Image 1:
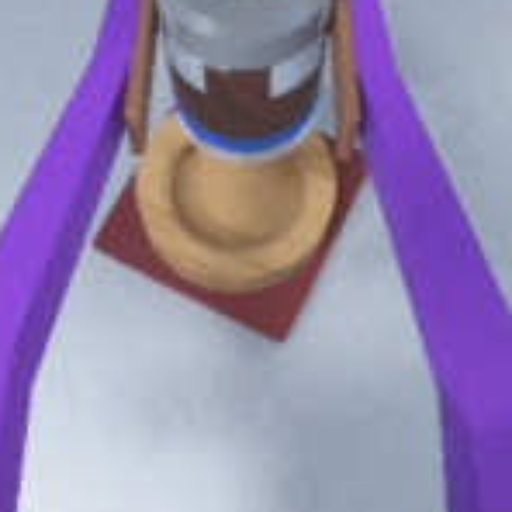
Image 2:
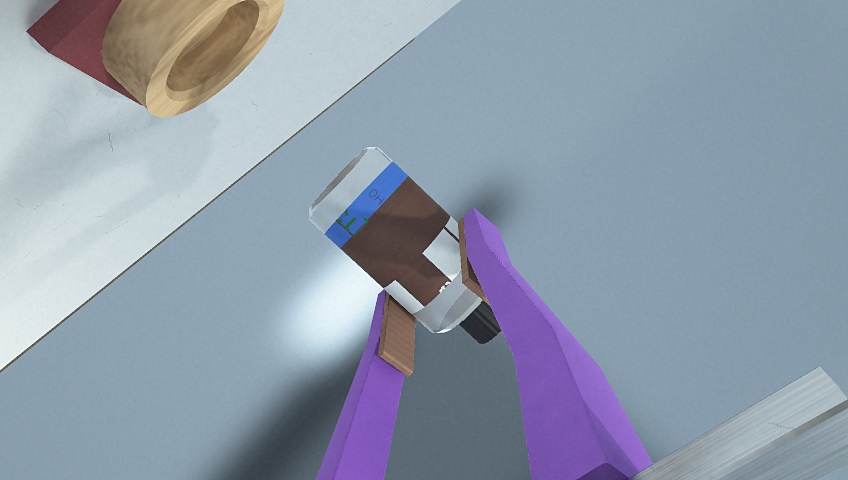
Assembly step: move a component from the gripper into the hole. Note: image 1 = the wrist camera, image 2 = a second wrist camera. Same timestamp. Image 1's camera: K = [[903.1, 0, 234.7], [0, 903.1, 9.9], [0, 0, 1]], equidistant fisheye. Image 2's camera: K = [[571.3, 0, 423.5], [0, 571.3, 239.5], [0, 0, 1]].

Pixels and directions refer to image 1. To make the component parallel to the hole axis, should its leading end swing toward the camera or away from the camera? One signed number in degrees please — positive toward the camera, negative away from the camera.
-1
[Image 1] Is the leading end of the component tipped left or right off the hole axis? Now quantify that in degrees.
1 deg right
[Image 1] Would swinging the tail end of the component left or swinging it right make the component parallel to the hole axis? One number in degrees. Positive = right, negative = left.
1
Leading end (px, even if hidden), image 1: x=246, y=102
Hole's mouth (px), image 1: x=235, y=181
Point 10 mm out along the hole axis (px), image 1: x=236, y=168
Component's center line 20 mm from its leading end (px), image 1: x=245, y=58
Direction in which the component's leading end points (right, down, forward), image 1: [0.02, 0.52, 0.85]
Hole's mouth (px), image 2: x=219, y=51
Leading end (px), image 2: x=338, y=179
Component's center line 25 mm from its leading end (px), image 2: x=398, y=235
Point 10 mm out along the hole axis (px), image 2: x=244, y=76
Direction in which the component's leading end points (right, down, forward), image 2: [-0.72, -0.68, -0.11]
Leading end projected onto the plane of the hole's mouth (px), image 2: x=215, y=57
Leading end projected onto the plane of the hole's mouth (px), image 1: x=244, y=181
